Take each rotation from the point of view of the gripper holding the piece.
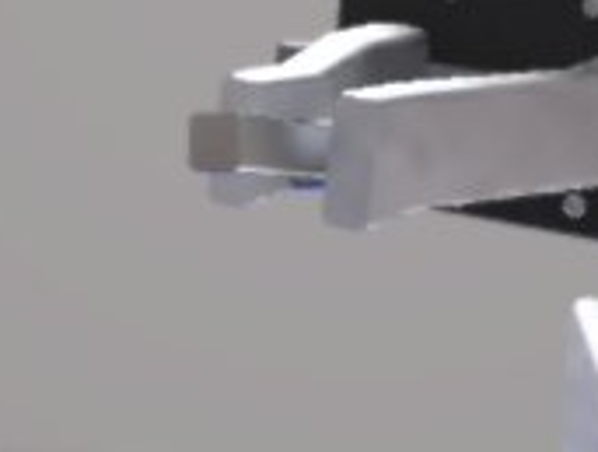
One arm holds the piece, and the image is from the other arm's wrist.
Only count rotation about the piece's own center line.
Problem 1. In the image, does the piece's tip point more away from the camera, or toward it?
Toward
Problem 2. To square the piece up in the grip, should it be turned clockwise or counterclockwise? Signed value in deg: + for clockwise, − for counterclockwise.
-10
